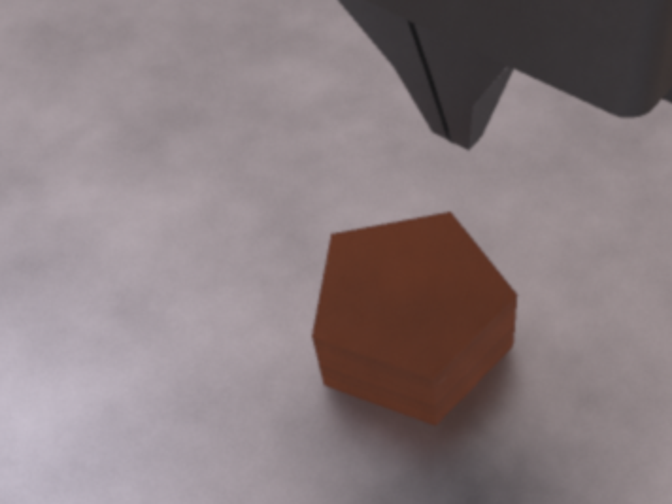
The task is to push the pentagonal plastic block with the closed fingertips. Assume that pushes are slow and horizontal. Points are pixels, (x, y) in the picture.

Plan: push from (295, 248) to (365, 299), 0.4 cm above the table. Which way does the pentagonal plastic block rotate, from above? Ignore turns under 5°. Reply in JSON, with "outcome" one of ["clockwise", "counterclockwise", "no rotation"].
{"outcome": "no rotation"}

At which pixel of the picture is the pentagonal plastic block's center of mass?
(411, 315)

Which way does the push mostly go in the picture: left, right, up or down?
right
